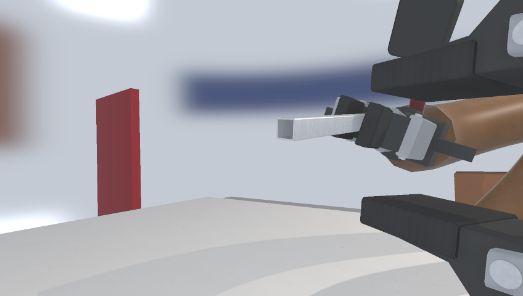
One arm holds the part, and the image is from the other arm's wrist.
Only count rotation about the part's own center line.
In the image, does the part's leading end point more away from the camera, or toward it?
toward

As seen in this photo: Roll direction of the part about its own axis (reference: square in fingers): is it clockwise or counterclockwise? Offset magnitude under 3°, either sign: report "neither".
counterclockwise

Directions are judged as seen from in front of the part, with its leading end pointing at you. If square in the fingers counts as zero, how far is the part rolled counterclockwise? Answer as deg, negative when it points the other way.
13

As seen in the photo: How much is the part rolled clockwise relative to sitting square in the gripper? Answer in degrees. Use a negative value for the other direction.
-13
